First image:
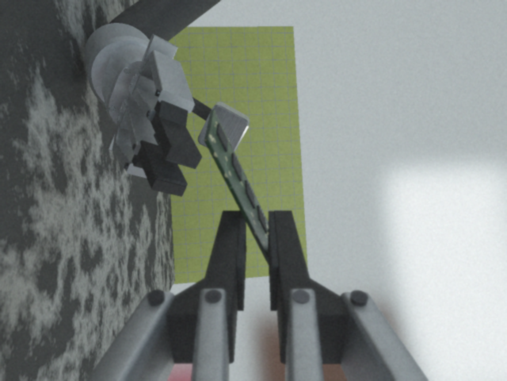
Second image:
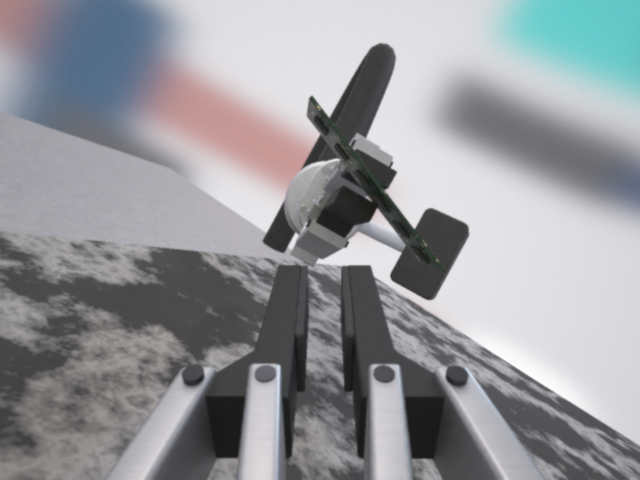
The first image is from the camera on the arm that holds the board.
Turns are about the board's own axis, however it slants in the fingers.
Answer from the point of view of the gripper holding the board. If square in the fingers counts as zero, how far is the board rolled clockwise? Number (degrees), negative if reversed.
-22.4
